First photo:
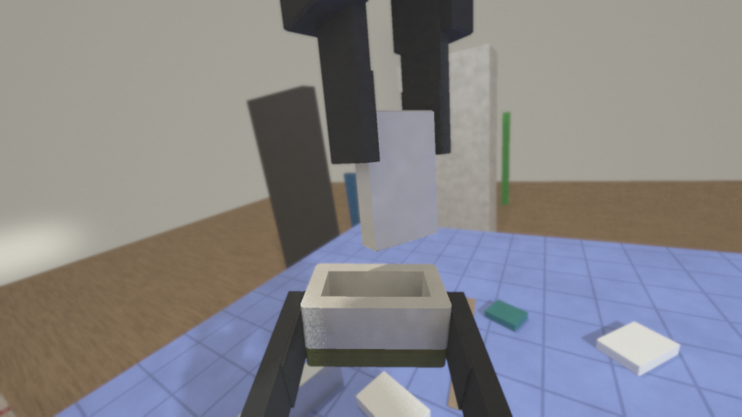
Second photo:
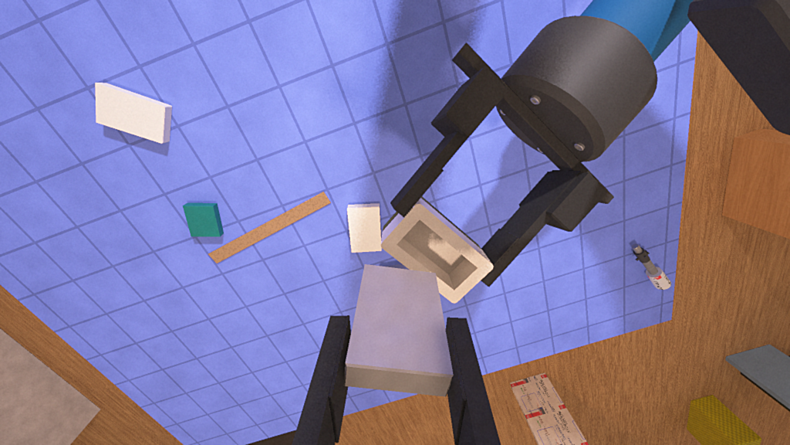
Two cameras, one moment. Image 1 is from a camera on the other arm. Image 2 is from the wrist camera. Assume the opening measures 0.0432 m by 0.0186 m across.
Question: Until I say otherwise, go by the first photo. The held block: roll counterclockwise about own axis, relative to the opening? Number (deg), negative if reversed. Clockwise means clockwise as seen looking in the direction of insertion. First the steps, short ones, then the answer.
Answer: Across its tip, its midline runs from (370, 248) to (428, 231)
Matched to the opening, that would run from (365, 242) to (438, 236)
So it's rolled about 33° counterclockwise
So: 33

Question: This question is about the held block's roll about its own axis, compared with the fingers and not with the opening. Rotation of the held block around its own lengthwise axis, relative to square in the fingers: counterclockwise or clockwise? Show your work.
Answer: Across its tip, its midline runs from (370, 248) to (428, 231)
Square in the fingers, that would run from (373, 249) to (425, 230)
So it's rolled about 8° clockwise
So: Clockwise

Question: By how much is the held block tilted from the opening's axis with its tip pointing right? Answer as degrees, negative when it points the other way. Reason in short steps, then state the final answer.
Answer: Tip at (401, 239)
50 mm back along its center line: (394, 130)
If it were straight, that would be at (405, 129)
The difference has a component of 10.0 px left
At about 2.36 px/mm, that's 10.0 / 2.36 = 4.2 mm
Its back end leans asin(4.2 / 50) = 5° that way, so its tip points right
So: 5

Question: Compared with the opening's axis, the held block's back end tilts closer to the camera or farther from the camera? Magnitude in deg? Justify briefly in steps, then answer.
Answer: If it were straight, the held block would be seen about 65° from end-on
It's seen about 71° from end-on
Its back end leans 71 - 65 = 6° farther from the camera, so its tip points closer to the camera
So: 6 degrees farther

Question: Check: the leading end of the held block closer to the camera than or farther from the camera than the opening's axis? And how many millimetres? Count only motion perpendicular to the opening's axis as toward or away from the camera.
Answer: 19.1 mm farther

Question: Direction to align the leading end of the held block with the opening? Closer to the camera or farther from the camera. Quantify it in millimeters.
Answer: 19.1 mm closer

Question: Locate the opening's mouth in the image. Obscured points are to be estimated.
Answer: (375, 283)

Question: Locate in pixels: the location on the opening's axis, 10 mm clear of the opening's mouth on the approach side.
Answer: (375, 262)

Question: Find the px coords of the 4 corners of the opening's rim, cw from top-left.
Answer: (328, 271), (423, 271), (431, 297), (320, 296)

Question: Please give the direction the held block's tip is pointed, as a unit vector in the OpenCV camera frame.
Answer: [0.08, 0.98, 0.20]

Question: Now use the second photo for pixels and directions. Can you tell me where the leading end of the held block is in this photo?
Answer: (398, 276)

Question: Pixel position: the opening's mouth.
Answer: (437, 256)

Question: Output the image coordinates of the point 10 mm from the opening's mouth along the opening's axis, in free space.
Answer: (440, 264)

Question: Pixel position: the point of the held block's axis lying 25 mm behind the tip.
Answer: (398, 312)

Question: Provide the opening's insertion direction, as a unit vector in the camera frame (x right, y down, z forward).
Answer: [0.00, -0.32, 0.95]

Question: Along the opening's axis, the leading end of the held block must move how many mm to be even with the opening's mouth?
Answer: 11.6 mm

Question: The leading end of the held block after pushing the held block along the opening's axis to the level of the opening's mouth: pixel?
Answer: (398, 266)

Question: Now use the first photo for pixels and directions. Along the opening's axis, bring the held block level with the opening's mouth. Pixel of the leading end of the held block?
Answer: (400, 261)
